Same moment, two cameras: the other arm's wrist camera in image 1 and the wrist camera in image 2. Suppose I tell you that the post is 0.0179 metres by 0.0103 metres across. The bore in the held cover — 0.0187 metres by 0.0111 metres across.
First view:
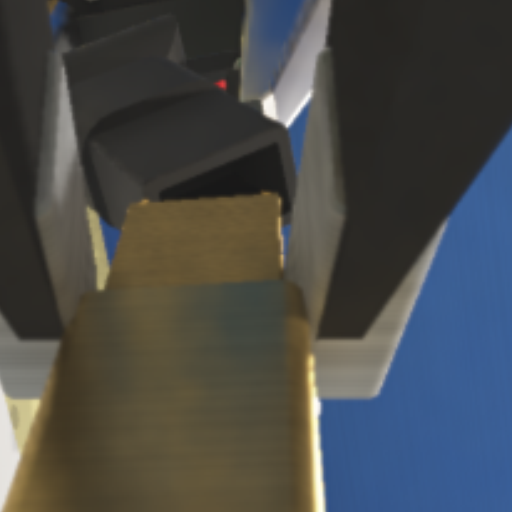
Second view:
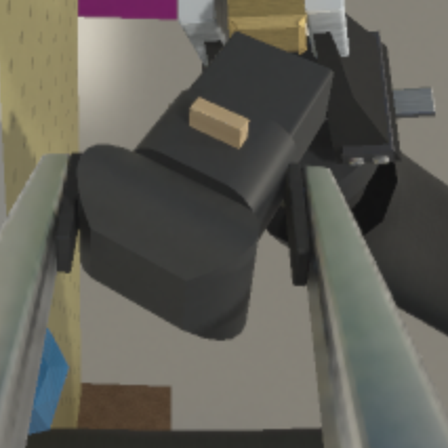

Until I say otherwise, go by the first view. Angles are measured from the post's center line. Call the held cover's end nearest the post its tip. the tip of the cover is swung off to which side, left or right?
right
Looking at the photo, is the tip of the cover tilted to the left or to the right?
To the right.
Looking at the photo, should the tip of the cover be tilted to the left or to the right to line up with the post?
To the left.
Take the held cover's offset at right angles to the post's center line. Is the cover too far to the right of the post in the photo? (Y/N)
Y
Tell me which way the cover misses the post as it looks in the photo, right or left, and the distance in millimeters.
Right, 2.1 millimeters
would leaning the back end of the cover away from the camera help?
no
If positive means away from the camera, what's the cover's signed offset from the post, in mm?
+2.8 mm
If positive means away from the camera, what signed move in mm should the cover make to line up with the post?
-2.8 mm
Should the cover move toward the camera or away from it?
toward
